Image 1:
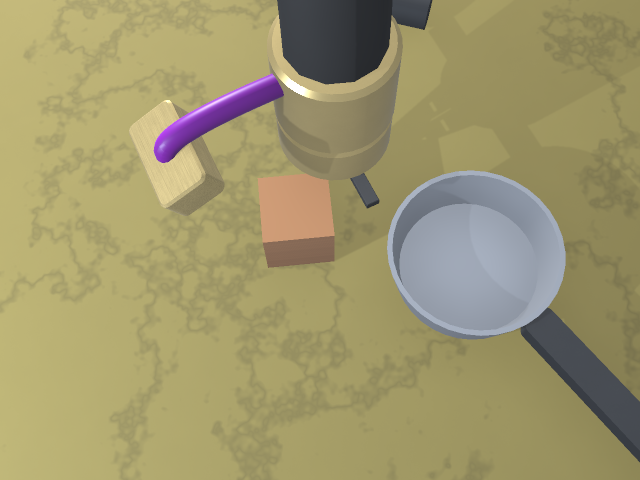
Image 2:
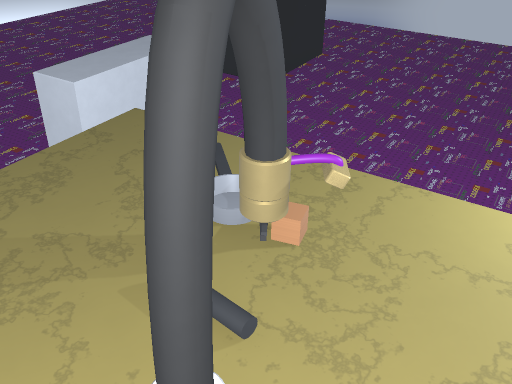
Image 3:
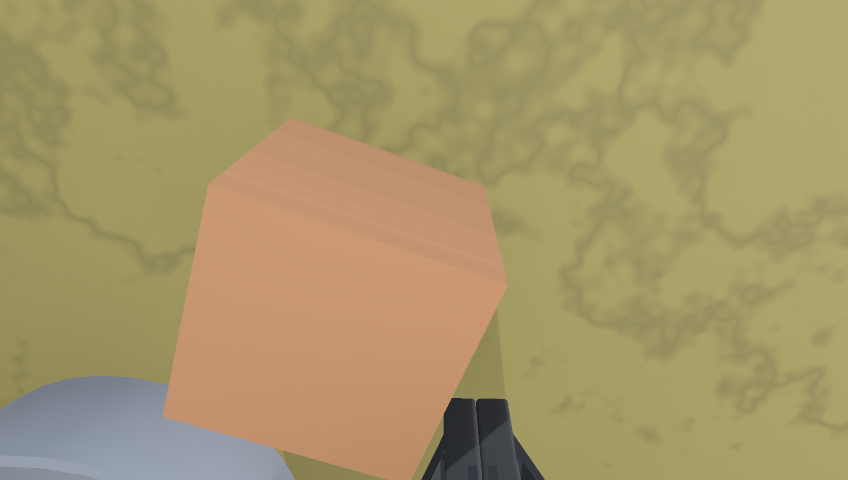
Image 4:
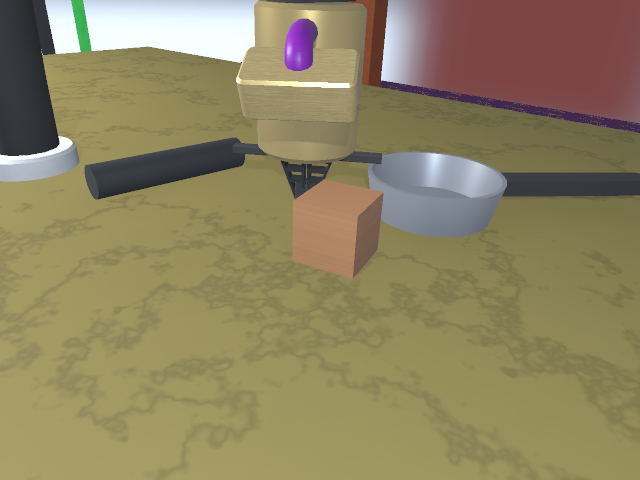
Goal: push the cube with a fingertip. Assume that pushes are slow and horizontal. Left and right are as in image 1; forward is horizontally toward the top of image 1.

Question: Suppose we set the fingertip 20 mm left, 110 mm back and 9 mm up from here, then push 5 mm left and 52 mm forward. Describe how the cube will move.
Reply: It slides along with almost no turn.
